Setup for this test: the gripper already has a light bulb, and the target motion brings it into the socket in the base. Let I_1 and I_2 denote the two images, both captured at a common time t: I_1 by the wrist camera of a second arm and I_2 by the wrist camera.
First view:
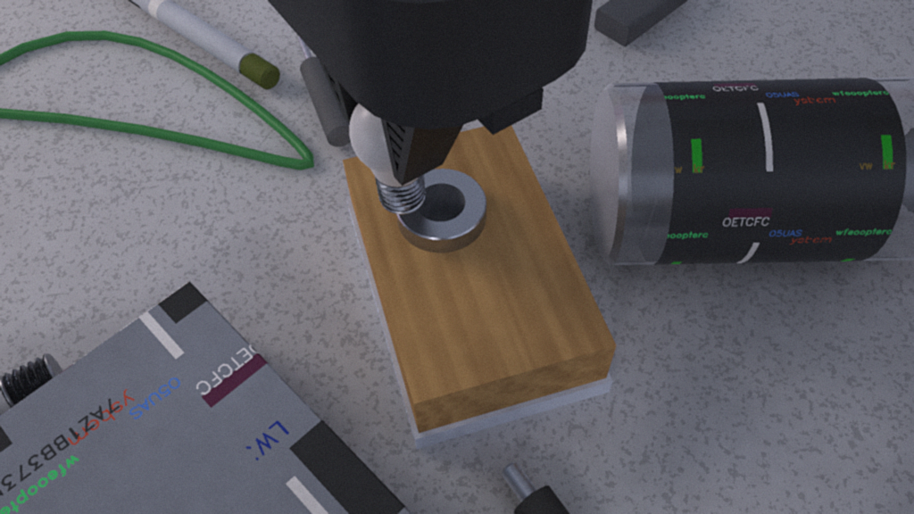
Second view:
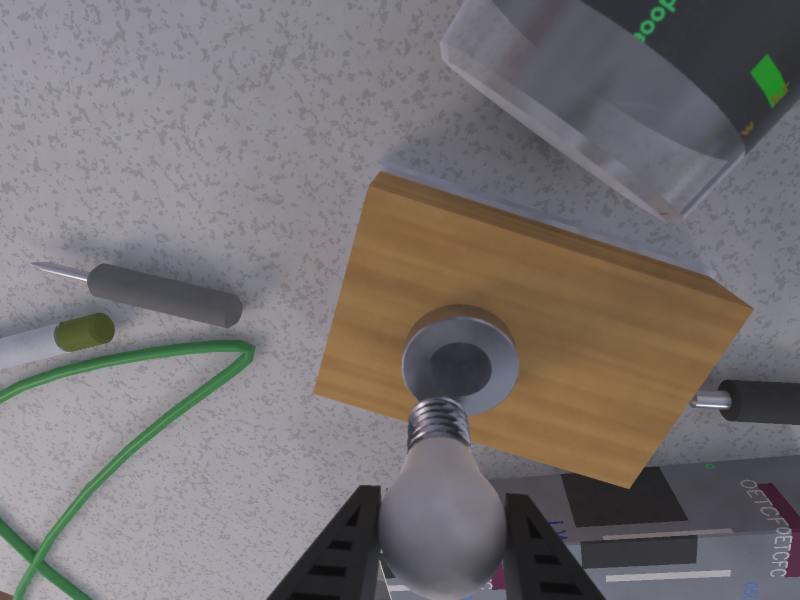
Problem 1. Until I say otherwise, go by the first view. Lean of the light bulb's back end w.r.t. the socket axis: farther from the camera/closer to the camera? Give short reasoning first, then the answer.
Leading end at (402, 196)
10 mm back along its center line: (399, 175)
If it were straight, that would be at (399, 173)
The difference has a component of 1.4 px closer to the camera
At about 2.69 px/mm, that's 1.4 / 2.69 = 0.5 mm
Its back end leans asin(0.5 / 10) = 3° that way, so its leading end points farther from the camera
Final answer: Closer
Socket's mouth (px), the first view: (440, 202)
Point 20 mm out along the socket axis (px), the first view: (438, 157)
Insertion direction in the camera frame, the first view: [0.02, 0.57, 0.82]
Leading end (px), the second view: (438, 418)
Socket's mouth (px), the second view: (459, 369)
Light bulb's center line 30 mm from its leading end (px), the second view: (441, 531)
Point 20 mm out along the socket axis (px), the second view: (462, 425)
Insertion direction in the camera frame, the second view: [0.09, -0.41, 0.91]
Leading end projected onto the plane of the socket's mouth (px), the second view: (438, 404)
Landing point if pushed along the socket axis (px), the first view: (403, 207)
